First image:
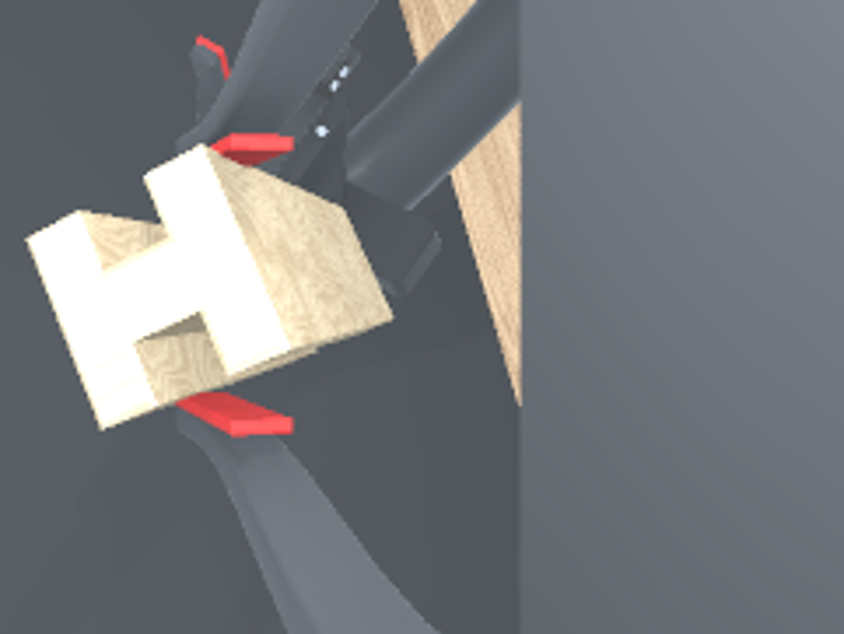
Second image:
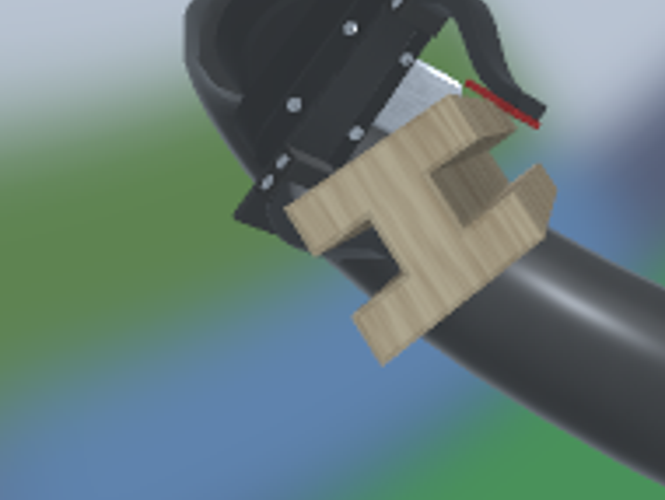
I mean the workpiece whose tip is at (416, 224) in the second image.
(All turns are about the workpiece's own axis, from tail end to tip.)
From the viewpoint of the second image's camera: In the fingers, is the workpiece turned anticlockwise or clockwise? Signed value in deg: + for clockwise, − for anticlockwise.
+24
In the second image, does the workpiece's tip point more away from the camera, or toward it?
toward
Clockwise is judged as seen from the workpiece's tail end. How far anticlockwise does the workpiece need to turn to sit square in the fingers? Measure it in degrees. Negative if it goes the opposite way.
-24
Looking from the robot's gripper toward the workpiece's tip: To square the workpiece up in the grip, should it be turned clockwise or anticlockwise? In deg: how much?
clockwise, 24°
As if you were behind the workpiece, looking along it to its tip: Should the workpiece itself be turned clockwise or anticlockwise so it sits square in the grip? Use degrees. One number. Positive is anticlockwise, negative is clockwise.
-24
